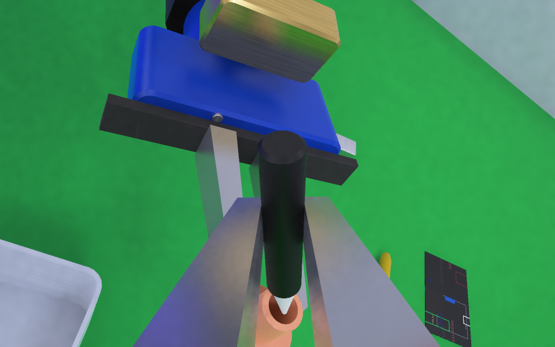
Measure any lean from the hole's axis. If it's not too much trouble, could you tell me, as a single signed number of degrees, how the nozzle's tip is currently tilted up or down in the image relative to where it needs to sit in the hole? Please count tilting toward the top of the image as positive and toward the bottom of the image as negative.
-23°
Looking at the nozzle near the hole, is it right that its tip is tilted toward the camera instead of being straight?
No
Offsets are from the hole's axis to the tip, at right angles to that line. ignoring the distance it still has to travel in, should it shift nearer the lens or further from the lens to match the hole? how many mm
further from the lens, 1.3 mm
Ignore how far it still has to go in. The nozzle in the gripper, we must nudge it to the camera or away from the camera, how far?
Away from the camera, 1.3 mm.
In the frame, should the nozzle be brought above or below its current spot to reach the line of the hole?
Above
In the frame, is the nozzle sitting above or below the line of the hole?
Below
